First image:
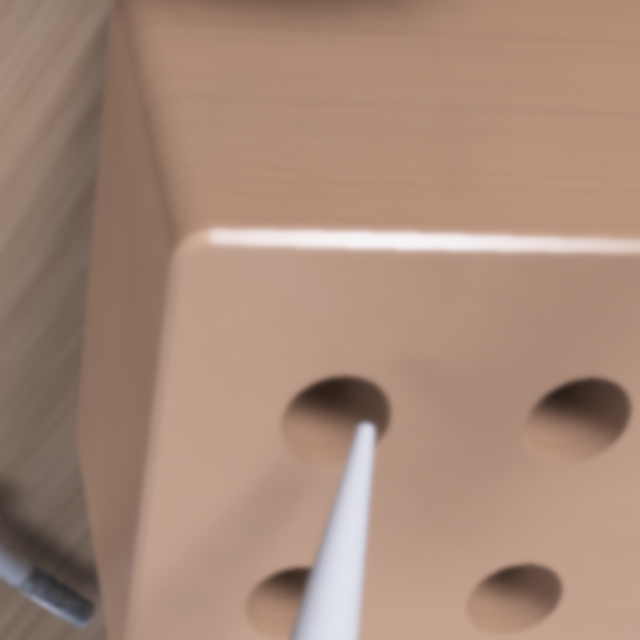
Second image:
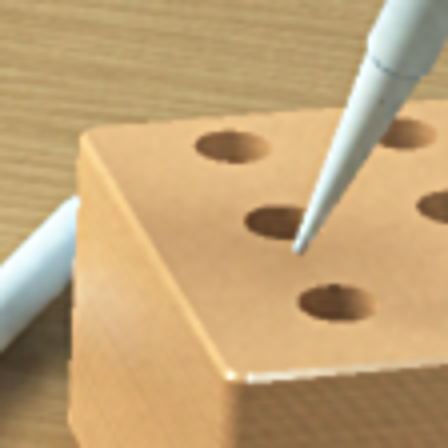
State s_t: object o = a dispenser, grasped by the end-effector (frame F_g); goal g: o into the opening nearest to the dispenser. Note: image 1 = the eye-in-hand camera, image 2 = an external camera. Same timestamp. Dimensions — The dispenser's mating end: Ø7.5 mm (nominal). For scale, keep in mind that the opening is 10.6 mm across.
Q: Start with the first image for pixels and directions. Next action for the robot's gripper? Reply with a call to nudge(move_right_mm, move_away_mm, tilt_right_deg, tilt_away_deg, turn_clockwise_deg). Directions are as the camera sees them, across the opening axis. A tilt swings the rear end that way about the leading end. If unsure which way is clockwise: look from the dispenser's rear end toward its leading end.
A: nudge(-2.4, 5.1, 22, -7, 0)
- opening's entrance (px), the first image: (335, 421)
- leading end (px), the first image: (365, 428)
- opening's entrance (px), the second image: (338, 303)
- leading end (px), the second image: (298, 250)
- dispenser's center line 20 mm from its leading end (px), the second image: (359, 133)
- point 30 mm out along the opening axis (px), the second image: (351, 85)
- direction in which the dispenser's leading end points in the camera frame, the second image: [-0.37, 0.80, 0.48]
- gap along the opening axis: 7.8 mm
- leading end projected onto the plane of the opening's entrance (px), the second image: (295, 306)
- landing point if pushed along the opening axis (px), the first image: (348, 372)
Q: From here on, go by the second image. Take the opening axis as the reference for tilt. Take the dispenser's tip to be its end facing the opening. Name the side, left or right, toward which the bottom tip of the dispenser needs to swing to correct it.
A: right
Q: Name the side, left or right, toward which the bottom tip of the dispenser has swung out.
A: left
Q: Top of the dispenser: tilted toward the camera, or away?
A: Toward
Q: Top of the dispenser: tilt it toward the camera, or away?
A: Away
